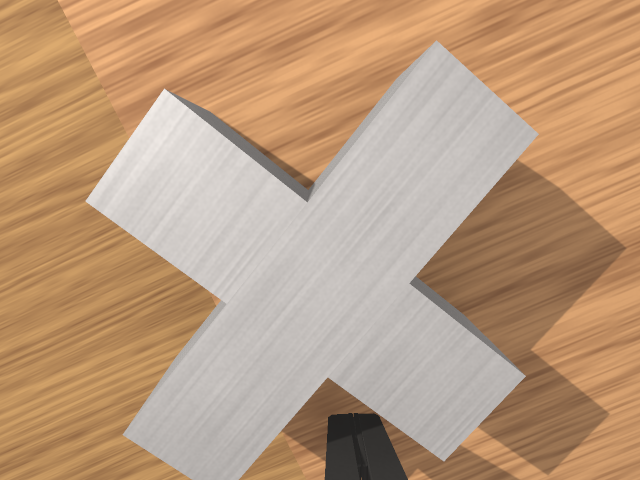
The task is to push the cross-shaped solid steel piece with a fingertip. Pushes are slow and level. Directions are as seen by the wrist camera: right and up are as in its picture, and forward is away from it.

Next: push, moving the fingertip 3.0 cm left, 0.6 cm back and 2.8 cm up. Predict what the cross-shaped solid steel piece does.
It slides, and turns clockwise by about 30° (seen from above).

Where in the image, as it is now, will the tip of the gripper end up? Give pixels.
(232, 315)
